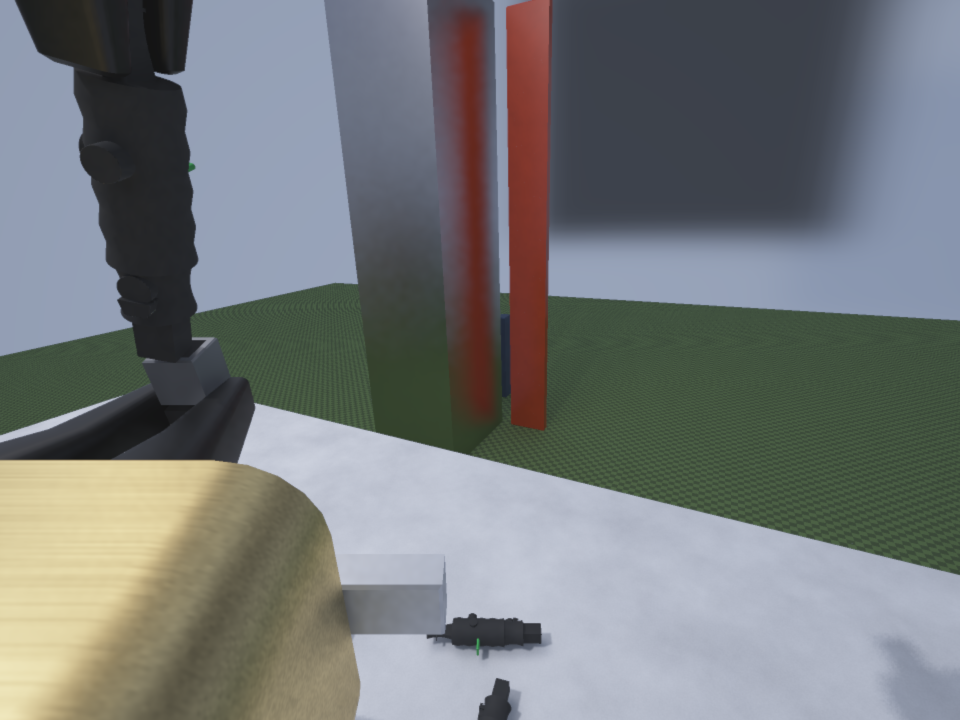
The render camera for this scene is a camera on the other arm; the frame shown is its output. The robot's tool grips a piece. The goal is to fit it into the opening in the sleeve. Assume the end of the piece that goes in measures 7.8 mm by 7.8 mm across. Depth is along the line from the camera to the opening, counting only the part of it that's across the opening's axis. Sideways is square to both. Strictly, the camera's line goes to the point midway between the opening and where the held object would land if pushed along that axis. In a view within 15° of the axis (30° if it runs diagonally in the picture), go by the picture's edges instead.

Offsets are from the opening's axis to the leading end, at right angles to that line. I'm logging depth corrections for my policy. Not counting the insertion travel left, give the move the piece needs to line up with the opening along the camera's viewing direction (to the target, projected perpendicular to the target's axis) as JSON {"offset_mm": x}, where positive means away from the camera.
{"offset_mm": 1.9}
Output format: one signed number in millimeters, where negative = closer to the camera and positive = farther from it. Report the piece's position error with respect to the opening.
-1.9
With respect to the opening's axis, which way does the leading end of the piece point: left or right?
Left
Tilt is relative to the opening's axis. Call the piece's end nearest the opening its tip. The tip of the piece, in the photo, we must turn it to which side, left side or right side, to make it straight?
right
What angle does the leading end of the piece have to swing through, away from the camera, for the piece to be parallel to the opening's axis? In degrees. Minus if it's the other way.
-11
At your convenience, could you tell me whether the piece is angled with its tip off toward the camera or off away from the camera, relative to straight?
Away
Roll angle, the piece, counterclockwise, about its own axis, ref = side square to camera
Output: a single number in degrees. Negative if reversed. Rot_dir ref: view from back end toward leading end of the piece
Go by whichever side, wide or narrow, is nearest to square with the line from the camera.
-29
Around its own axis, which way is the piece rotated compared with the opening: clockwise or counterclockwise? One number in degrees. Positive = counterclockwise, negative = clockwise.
+3
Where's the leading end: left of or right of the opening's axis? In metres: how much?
Left, 0.0028 m
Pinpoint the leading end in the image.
[166, 351]
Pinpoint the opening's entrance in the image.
[180, 348]
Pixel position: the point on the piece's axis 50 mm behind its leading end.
[134, 109]
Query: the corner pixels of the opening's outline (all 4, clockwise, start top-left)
[152, 357], [173, 340], [206, 340], [188, 357]
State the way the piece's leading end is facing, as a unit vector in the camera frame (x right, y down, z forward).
[-0.26, 0.81, 0.53]
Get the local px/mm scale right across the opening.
5.0
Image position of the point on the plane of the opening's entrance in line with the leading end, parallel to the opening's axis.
[168, 355]
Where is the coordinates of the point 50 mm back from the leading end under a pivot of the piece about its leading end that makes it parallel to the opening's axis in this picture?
[59, 97]
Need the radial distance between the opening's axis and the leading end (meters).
0.0034 m
